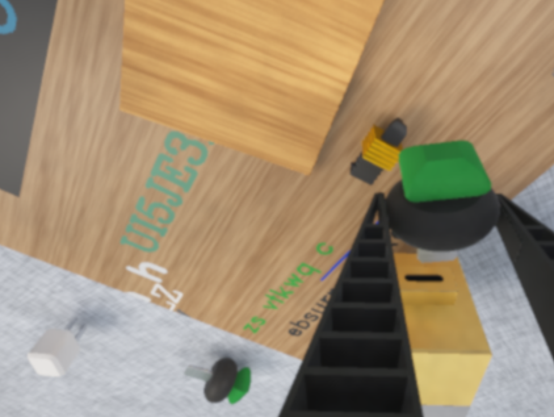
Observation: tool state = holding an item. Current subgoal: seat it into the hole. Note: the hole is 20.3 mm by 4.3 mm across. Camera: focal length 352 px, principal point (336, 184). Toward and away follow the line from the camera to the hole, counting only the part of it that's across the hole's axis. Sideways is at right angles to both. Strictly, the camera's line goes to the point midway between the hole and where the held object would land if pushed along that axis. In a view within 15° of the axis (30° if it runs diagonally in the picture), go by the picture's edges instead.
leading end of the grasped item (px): (437, 259)
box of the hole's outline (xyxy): [405, 274, 443, 281]
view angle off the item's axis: 37°
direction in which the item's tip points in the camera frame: [0.16, 0.75, 0.64]
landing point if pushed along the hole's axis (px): (428, 298)
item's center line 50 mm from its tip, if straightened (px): (457, 168)

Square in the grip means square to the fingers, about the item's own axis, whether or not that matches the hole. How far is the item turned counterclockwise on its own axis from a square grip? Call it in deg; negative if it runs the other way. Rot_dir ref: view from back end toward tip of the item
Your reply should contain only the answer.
1

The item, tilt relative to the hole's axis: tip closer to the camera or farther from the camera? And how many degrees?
farther, 9°

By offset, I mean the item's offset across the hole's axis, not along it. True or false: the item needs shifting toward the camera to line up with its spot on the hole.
False

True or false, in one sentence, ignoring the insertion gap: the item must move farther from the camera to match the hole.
True, it must move farther from the camera.

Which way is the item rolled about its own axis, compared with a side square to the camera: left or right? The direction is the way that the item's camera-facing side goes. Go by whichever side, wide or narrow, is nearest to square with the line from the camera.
right

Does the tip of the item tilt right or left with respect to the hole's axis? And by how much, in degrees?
right, 6°

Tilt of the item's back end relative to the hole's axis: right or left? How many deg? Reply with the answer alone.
left, 6°
